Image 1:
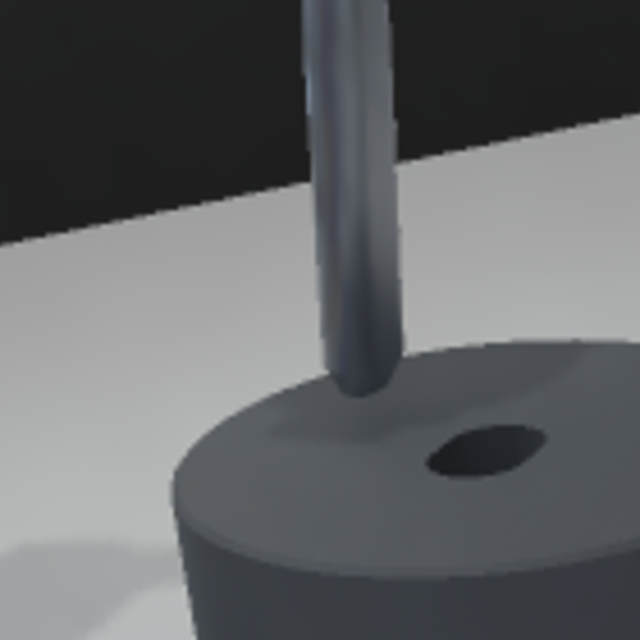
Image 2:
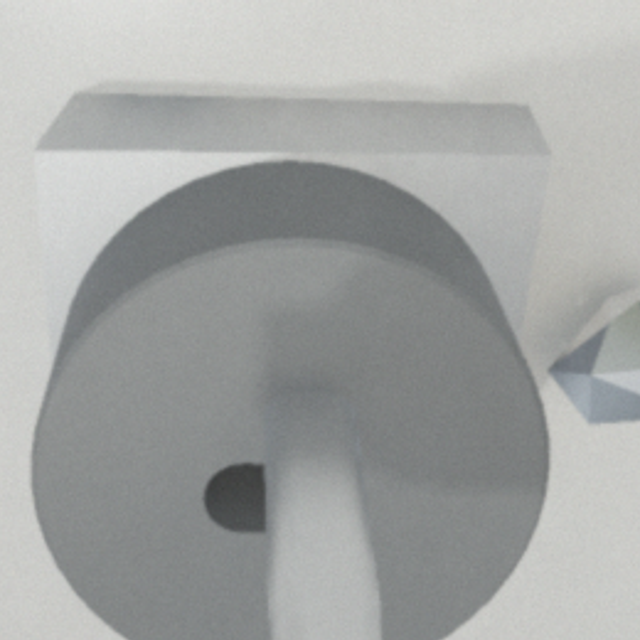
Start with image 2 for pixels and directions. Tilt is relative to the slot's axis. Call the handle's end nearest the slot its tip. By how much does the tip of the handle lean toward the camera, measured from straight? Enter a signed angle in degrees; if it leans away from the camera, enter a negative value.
5°

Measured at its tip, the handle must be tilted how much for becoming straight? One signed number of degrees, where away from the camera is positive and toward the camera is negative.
+5°

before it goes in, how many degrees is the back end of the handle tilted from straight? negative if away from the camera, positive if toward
-5°

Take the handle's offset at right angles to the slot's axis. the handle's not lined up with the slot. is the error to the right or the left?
to the right

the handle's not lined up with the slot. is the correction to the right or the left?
to the left

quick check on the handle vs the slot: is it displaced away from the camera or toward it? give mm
toward the camera, 19 mm

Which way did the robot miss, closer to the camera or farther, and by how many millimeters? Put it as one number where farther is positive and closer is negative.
-19 mm
